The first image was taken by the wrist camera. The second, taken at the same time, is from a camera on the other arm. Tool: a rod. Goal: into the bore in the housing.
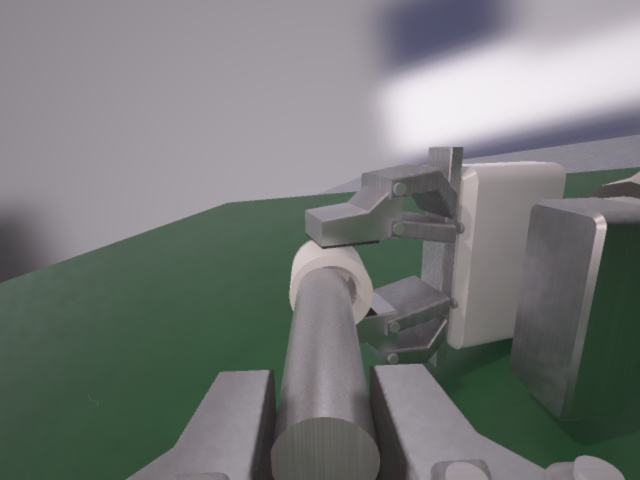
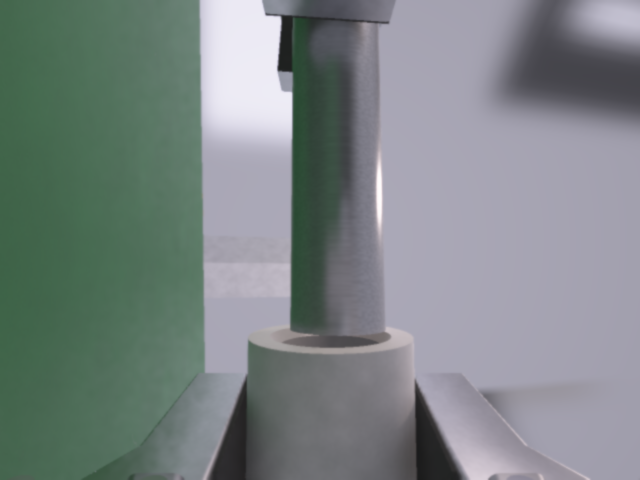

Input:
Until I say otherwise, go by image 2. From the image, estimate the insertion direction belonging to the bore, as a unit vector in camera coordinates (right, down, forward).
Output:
[0.00, 1.00, -0.08]

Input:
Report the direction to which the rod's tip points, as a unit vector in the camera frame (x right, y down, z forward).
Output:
[0.00, 0.99, -0.12]

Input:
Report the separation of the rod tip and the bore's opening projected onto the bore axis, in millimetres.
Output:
0.5

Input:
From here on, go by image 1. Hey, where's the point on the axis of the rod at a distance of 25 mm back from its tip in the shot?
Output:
[323, 327]

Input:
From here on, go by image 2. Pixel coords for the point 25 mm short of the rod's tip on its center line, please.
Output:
[336, 202]

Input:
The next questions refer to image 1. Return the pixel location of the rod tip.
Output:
[323, 292]

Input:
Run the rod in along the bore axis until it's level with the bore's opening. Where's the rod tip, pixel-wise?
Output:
[322, 291]

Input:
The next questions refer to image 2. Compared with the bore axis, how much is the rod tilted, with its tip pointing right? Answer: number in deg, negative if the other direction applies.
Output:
0

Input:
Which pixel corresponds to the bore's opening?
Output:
[330, 334]

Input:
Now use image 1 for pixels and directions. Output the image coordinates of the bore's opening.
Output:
[331, 295]

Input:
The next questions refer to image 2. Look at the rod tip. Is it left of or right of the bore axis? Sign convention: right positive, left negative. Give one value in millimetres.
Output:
1.4

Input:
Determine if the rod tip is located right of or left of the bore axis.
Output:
Right

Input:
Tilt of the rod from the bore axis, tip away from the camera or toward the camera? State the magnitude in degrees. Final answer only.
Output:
2 deg toward

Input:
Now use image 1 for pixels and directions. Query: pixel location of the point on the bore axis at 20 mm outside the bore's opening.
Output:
[336, 322]

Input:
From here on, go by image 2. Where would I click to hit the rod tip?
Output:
[337, 328]

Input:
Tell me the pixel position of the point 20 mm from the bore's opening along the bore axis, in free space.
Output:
[330, 227]

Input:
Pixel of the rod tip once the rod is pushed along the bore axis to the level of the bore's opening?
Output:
[337, 331]

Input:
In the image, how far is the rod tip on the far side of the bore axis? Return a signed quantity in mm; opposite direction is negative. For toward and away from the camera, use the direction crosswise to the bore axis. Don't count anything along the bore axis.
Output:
3.1
